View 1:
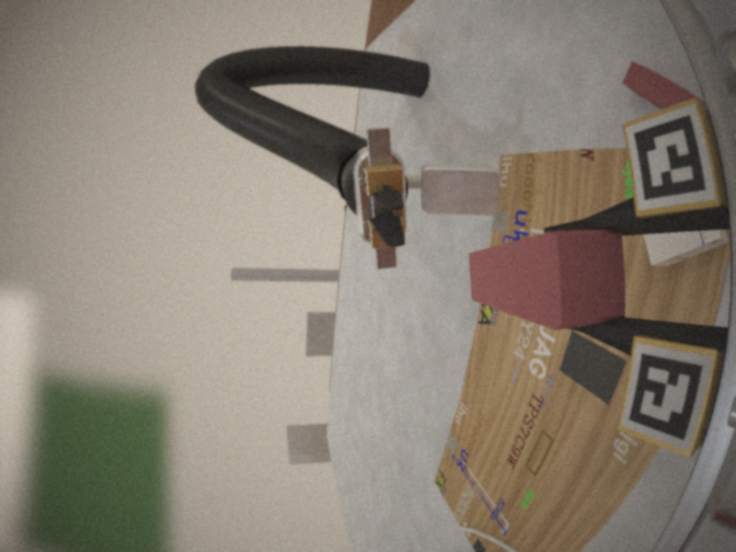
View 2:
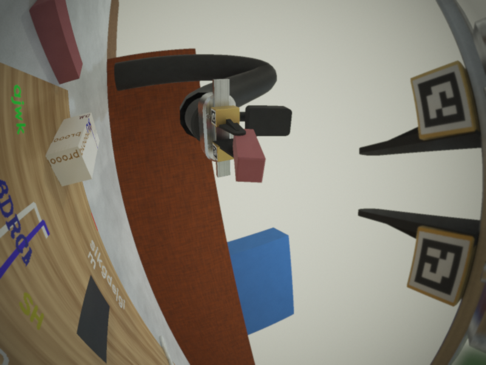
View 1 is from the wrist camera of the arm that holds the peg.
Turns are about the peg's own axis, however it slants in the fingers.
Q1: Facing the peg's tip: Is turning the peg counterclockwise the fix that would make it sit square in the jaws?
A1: Yes
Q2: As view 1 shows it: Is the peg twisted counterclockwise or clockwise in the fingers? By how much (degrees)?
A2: Counterclockwise, 5.0°
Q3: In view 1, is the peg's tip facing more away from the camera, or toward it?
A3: Away
